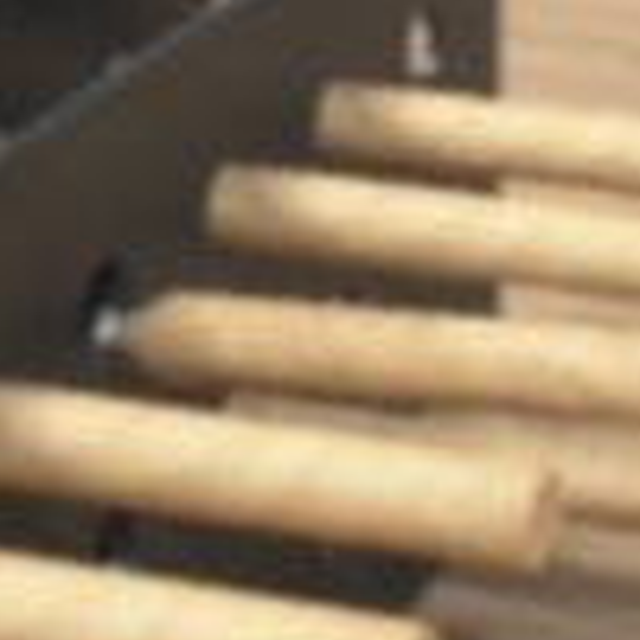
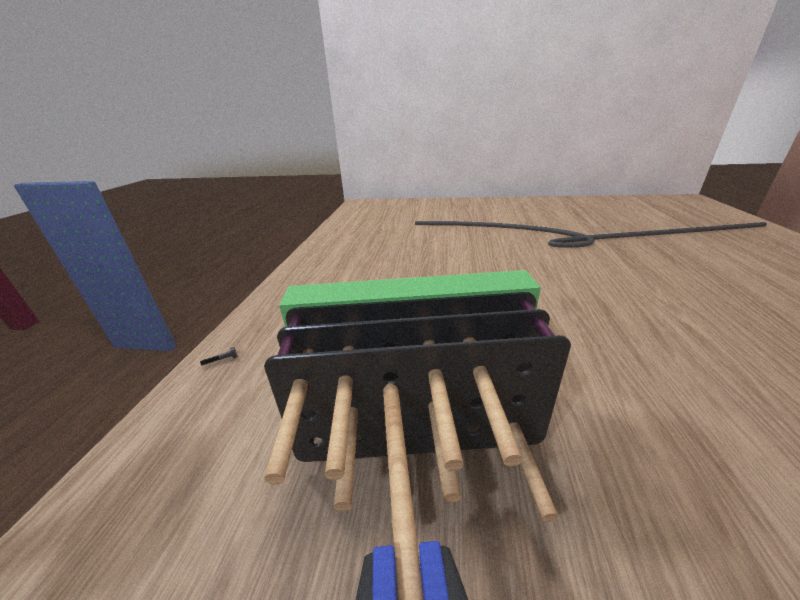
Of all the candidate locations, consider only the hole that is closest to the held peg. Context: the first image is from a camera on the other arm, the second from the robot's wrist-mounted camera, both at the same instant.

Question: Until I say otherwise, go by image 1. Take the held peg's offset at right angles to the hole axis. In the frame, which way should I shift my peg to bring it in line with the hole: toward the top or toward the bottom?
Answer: top
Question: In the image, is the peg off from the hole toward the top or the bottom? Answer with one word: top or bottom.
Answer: bottom
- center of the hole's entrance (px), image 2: (390, 378)
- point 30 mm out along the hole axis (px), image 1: (535, 368)
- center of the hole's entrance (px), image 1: (105, 307)
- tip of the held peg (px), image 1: (122, 334)
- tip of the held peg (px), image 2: (390, 384)
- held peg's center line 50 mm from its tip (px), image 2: (403, 520)
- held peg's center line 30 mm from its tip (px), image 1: (560, 373)
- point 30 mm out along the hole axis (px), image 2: (393, 447)
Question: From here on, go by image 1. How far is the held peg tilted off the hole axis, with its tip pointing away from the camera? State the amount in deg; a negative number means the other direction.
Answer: -1
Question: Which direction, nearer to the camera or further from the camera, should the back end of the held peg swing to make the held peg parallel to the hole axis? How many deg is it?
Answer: nearer, 1°
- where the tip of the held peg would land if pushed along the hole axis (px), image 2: (390, 381)
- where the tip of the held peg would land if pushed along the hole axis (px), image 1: (104, 331)
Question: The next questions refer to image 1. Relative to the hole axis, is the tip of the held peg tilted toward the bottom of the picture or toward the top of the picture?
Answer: down
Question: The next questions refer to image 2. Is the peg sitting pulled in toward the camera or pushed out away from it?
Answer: Pushed out away from the camera, 2 mm.
